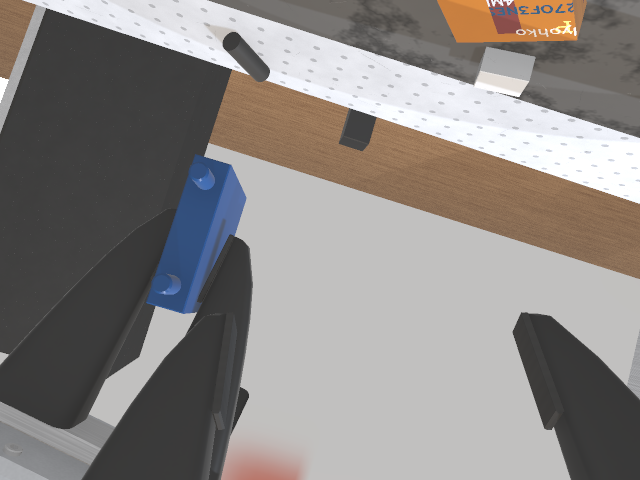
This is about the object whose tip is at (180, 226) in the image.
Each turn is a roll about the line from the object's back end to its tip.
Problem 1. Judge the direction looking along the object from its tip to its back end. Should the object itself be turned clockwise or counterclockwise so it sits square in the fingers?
Clockwise

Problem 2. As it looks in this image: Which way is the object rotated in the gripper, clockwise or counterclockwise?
Counterclockwise

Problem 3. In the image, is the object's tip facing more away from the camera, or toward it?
Toward

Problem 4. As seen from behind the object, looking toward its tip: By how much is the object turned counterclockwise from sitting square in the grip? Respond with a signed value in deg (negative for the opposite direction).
-9.2
